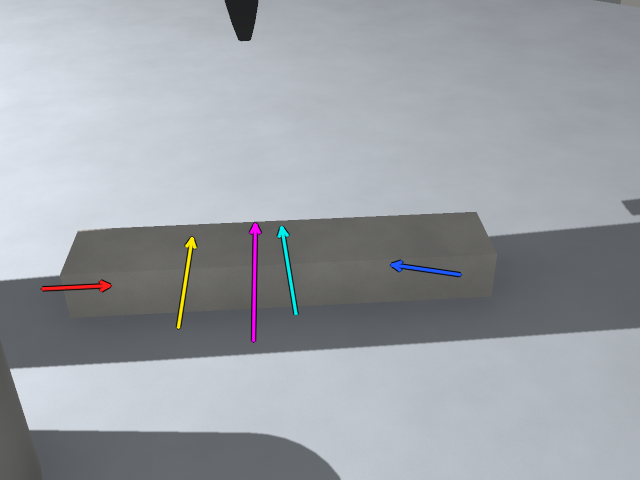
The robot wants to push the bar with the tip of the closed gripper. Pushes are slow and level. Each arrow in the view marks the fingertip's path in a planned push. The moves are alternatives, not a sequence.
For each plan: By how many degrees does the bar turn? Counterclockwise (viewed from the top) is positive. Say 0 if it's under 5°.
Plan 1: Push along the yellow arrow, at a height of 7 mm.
-33
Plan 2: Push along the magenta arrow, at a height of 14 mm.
-33
